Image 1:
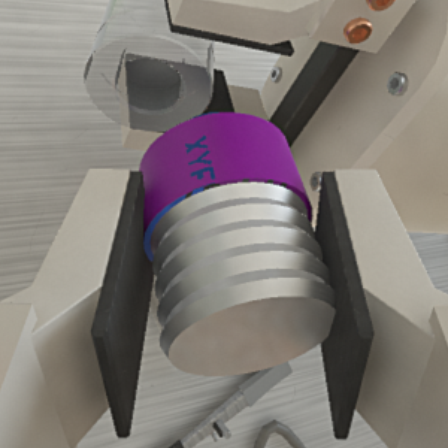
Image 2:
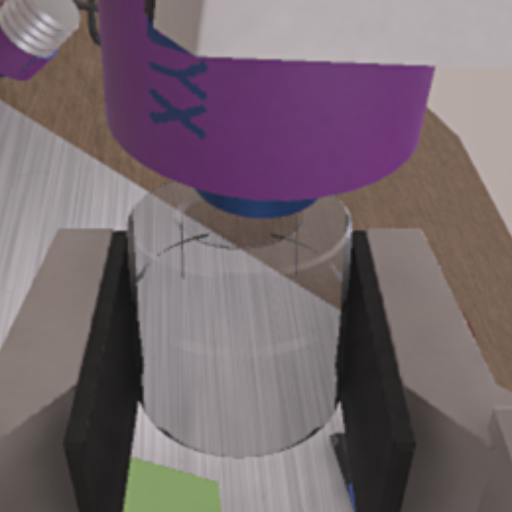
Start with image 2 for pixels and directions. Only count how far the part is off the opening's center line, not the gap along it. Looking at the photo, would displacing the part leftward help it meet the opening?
Yes
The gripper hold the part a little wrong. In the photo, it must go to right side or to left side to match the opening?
Left side
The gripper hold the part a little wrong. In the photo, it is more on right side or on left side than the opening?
Right side
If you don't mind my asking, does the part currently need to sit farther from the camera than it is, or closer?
farther
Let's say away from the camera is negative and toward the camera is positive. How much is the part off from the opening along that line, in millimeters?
+12.4 mm
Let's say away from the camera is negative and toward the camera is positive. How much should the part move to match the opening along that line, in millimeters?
-12.4 mm
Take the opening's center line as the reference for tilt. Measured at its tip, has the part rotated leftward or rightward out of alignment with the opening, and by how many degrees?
Leftward, 3°
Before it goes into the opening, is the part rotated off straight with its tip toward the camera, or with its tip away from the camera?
It's rotated with its tip away from the camera.
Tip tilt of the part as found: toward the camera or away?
As found, the tip is tilted 11° away from the camera.
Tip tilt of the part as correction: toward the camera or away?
As correction, the tip should be tilted 11° toward the camera.
